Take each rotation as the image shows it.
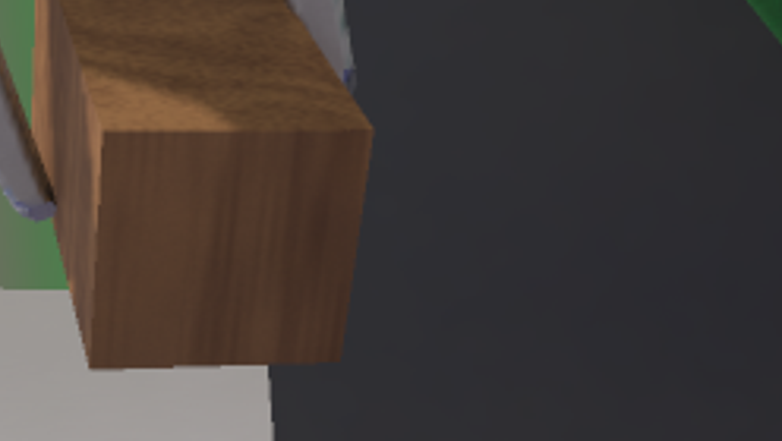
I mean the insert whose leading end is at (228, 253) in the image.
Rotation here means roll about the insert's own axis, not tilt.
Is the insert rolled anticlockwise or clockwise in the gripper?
clockwise
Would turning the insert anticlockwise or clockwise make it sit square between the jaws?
anticlockwise
